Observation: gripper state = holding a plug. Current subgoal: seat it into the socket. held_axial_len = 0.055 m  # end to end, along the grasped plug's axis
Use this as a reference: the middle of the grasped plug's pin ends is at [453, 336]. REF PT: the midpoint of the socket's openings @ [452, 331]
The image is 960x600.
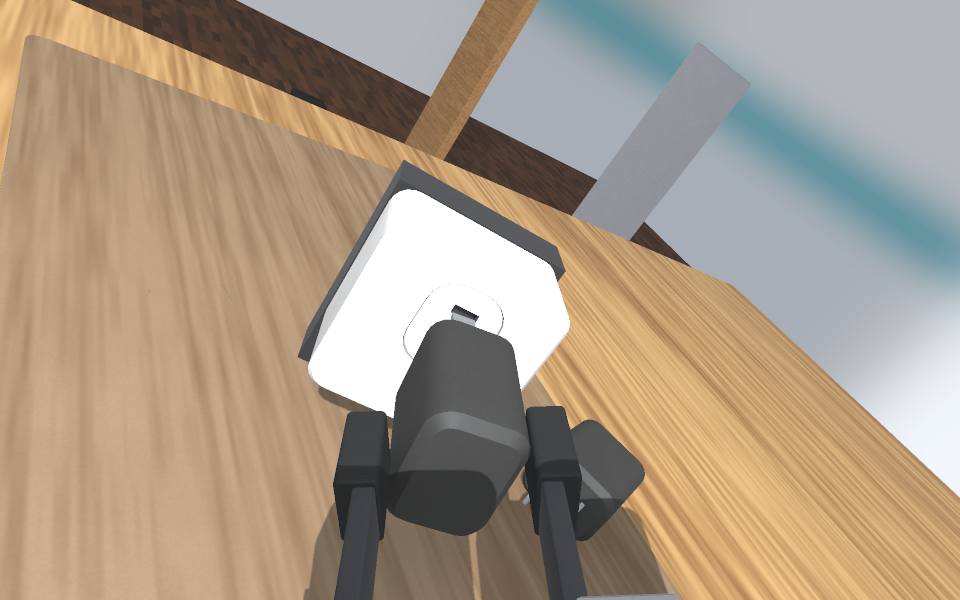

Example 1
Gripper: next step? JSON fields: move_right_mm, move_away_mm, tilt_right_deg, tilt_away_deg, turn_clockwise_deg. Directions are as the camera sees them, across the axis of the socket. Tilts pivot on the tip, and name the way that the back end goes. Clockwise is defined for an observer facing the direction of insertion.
{"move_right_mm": -0.1, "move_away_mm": 0.0, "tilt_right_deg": 0, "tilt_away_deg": 0, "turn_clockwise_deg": 7}
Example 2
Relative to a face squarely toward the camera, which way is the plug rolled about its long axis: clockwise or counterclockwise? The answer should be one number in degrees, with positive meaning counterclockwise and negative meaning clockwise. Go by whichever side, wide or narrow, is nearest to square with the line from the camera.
-25
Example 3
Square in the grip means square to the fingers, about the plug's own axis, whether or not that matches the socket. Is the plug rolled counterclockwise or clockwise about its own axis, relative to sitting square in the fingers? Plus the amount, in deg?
clockwise, 25 degrees
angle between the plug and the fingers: 0 degrees
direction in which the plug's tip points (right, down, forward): [-0.03, -0.49, 0.87]
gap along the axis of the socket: 2.4 mm
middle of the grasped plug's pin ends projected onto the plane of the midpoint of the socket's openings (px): [453, 331]
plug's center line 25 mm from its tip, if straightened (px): [454, 393]
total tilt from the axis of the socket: 0 degrees
